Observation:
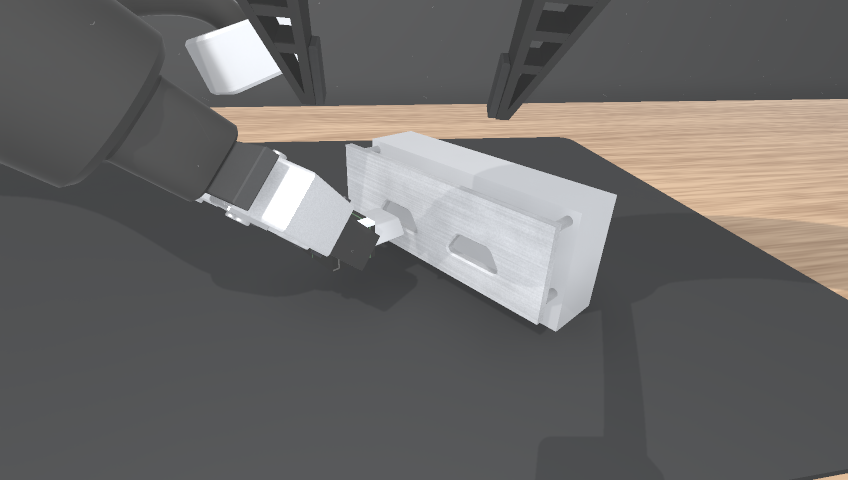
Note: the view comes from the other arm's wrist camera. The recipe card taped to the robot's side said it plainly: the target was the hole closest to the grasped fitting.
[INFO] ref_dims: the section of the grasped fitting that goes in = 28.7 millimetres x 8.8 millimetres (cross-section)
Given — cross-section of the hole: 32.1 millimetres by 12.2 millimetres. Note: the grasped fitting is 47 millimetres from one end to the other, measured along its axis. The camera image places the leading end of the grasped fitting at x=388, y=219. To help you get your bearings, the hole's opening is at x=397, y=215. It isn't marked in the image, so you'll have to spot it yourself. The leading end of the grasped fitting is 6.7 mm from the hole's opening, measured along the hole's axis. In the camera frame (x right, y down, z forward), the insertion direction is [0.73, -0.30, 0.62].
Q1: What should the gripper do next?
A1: It's lined up and straight, so slide it straight in.
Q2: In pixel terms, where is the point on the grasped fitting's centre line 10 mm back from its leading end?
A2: x=374, y=224
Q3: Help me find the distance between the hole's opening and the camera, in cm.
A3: 25.6 cm
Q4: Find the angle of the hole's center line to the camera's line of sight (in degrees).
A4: 54 degrees
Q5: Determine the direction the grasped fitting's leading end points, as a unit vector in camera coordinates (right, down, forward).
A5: [0.72, -0.29, 0.62]
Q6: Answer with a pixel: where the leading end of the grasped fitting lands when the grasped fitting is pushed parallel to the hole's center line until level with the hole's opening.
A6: x=397, y=216
